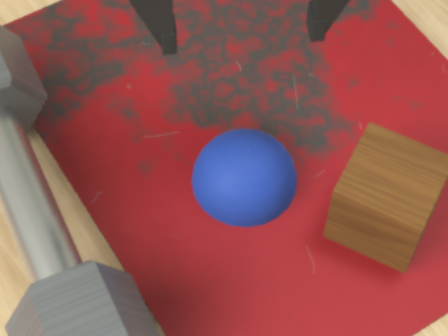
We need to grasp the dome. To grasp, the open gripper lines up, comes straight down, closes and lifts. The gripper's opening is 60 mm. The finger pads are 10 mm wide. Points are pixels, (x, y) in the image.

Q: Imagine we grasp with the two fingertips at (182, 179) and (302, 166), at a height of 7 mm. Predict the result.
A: It's held firmly, and lifts cleanly.
